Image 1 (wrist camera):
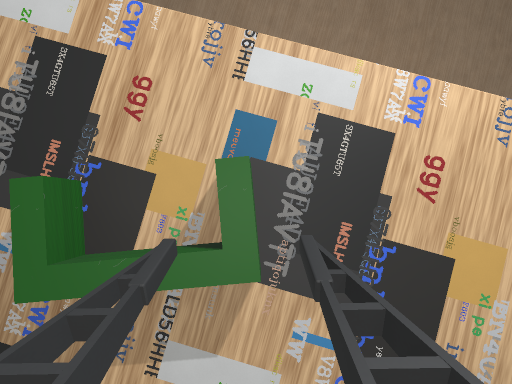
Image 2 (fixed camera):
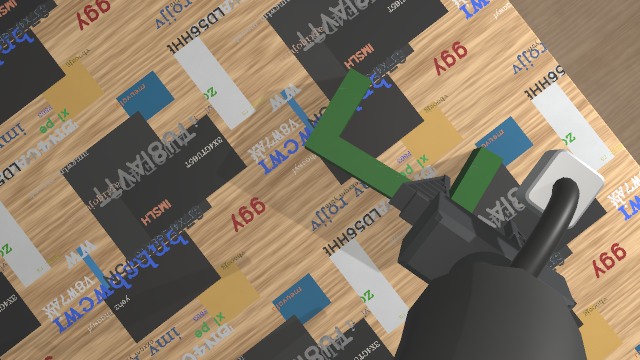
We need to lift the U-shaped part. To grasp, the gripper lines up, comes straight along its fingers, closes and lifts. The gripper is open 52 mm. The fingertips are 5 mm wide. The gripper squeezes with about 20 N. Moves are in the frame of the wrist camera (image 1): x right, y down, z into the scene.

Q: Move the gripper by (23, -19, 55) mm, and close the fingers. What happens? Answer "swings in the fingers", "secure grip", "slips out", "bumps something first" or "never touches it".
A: bumps something first

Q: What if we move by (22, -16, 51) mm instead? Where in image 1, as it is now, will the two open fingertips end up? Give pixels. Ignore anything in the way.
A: (238, 204) and (320, 201)

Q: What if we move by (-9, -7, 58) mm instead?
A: (191, 217) and (269, 215)

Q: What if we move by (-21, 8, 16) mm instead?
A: (145, 255) and (251, 252)

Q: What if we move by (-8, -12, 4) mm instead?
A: (162, 217) and (280, 214)

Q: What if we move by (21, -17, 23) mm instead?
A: (232, 203) and (332, 200)

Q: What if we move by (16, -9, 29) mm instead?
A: (224, 219) and (320, 216)
